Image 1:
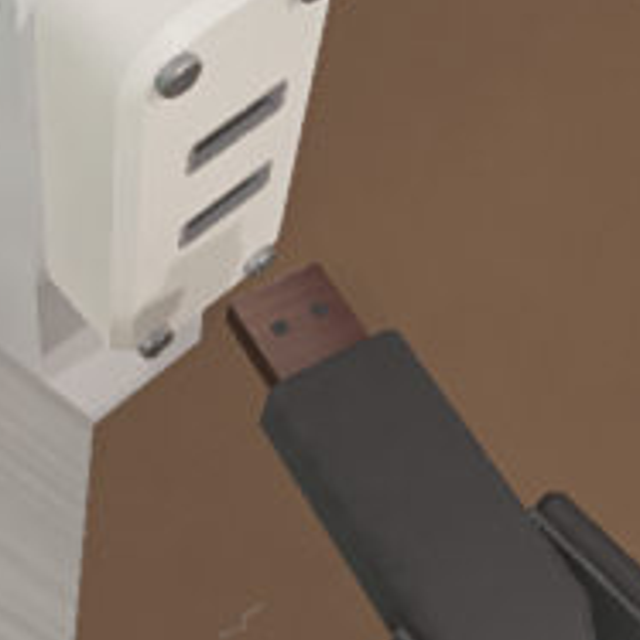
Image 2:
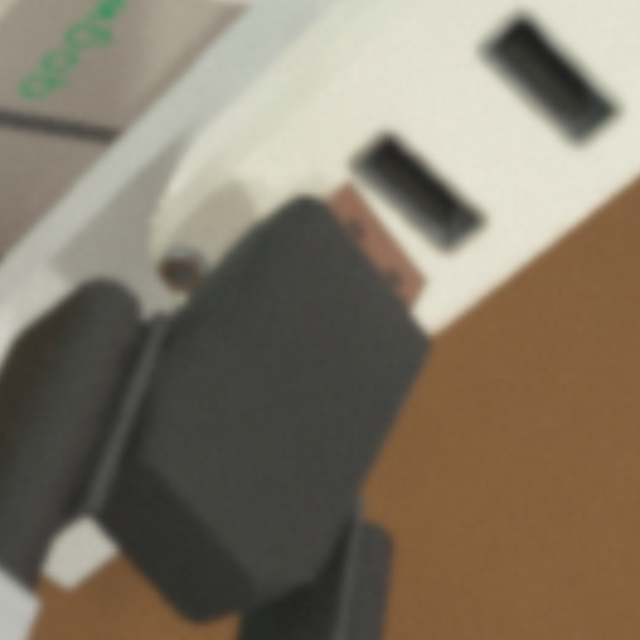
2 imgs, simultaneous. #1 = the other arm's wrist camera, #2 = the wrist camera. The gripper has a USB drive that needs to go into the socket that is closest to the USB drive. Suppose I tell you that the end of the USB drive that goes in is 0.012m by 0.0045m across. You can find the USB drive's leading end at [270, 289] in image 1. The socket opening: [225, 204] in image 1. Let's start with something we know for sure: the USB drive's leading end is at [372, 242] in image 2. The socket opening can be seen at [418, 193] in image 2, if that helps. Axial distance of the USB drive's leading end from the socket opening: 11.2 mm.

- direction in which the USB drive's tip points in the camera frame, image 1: [-0.50, -0.68, 0.53]
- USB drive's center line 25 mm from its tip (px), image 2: [292, 360]
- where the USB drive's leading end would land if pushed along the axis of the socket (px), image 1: [206, 222]
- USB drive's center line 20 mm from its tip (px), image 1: [367, 433]
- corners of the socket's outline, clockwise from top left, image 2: [352, 165], [388, 133], [484, 220], [447, 250]

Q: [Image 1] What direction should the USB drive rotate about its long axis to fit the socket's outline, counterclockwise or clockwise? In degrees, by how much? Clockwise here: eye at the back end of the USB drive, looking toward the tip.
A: 6° counterclockwise

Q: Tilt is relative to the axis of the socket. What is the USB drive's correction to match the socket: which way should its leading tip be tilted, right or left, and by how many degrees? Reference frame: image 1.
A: Left, 9 degrees

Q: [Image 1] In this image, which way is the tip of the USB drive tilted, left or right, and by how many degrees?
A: Right, 9 degrees
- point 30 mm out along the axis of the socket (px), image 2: [371, 381]
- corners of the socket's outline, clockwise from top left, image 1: [185, 224], [267, 163], [263, 185], [183, 245]
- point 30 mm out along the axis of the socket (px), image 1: [405, 391]
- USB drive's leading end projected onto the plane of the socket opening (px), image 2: [390, 179]

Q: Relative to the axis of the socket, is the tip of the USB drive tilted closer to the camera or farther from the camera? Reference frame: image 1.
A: farther

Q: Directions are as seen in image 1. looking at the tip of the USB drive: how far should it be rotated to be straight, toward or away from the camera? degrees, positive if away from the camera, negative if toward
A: -8°

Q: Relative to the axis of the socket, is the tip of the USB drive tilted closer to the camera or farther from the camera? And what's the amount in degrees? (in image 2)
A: 9° farther

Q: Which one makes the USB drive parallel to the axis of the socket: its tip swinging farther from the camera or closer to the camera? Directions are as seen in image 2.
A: closer
